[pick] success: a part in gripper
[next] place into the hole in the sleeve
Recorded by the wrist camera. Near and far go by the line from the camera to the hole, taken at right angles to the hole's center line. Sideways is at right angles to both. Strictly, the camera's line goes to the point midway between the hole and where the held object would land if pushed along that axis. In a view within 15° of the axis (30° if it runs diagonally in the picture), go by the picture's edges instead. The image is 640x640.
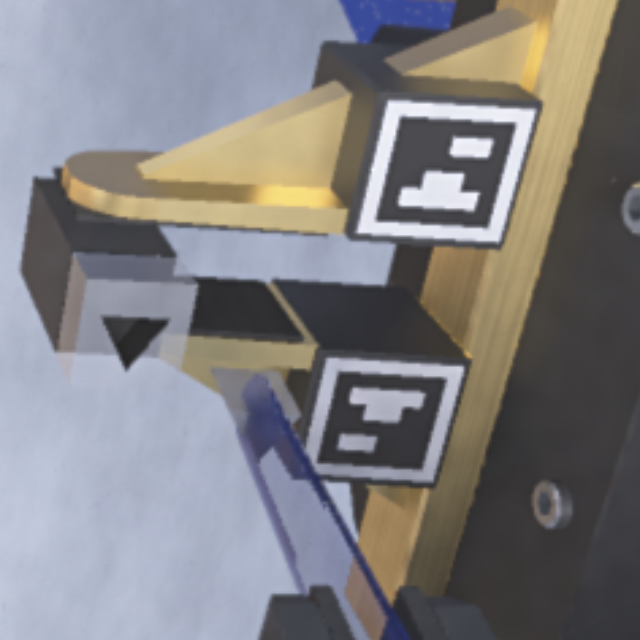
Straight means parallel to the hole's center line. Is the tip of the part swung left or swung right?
It's swung right.
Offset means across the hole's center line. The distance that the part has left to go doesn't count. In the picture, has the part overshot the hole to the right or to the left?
It has overshot to the right.
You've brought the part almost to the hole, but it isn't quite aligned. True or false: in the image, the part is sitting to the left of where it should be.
False
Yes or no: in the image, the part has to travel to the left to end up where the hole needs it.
Yes
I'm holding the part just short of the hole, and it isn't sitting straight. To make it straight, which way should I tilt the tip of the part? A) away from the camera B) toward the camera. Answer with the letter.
B
